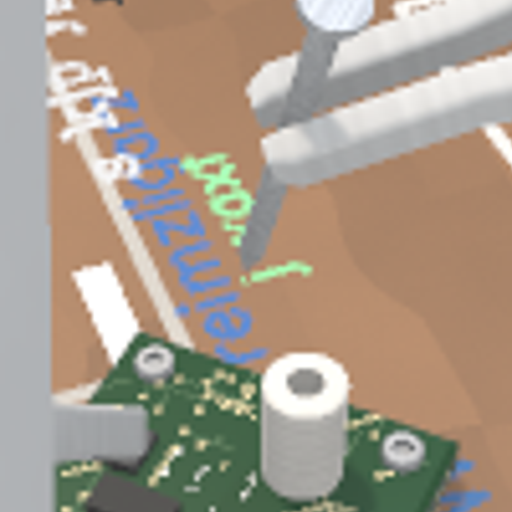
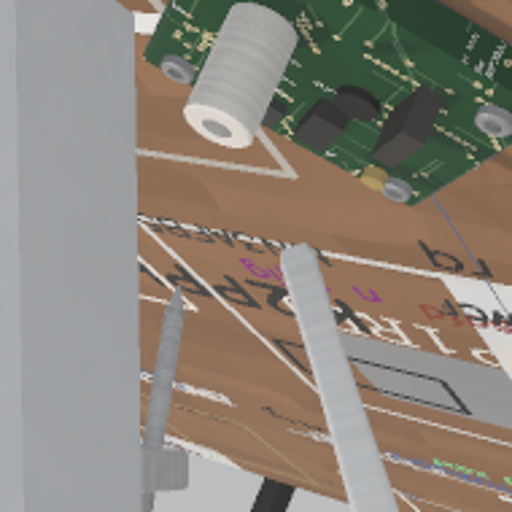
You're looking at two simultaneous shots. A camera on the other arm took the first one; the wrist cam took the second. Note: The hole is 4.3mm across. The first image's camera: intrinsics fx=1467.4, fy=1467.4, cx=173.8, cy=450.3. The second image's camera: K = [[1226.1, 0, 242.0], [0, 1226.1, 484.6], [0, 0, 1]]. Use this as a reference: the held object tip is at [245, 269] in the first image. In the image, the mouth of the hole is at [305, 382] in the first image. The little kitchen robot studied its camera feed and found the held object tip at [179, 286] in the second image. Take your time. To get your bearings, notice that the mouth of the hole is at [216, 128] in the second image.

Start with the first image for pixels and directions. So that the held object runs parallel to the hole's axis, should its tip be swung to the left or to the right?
right
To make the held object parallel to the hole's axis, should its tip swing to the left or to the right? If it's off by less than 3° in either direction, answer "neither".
right
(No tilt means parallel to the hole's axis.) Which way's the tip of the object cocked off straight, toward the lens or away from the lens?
Away
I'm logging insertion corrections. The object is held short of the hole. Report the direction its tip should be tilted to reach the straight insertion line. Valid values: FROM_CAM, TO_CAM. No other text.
TO_CAM
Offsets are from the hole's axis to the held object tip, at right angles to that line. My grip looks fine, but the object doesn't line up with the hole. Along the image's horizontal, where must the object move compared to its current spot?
To the right of it.
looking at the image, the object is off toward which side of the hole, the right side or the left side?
the left side
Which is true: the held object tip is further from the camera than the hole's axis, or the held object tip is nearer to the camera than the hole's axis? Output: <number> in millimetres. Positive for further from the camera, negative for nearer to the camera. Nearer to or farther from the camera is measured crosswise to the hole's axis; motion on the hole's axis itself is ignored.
-2.1
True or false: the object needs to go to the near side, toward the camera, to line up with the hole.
False
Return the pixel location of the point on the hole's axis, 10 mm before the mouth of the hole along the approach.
[308, 321]
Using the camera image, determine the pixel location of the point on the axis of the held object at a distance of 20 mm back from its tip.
[280, 163]
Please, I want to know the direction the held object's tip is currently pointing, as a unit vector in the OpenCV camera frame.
[-0.11, 0.35, 0.93]
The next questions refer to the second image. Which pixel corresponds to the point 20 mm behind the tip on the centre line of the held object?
[156, 422]
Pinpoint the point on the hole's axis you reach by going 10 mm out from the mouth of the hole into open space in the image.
[186, 195]
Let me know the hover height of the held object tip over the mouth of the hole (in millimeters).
19.7
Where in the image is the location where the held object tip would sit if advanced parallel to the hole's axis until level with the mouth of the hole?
[237, 157]
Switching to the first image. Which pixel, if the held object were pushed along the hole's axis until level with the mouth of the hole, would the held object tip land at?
[246, 395]
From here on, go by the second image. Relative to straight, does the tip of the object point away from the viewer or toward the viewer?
away
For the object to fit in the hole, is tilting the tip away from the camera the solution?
No
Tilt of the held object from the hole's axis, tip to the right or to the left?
left
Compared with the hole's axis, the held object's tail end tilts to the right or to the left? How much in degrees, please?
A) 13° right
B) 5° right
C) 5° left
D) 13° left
A
